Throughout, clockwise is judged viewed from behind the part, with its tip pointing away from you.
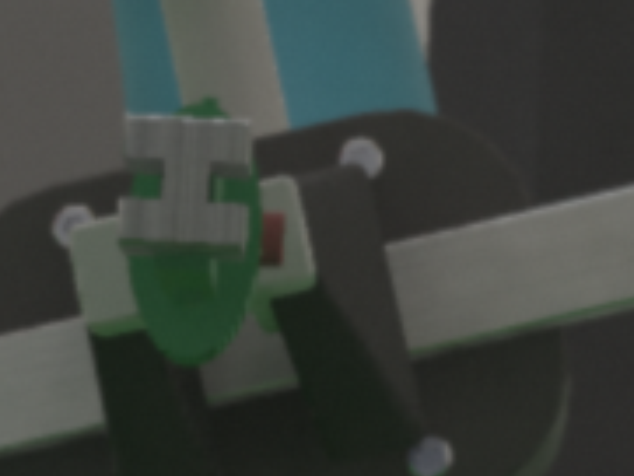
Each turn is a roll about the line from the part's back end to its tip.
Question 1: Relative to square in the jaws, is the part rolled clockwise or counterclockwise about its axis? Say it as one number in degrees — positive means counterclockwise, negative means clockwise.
16

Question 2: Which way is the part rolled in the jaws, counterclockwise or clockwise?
Counterclockwise
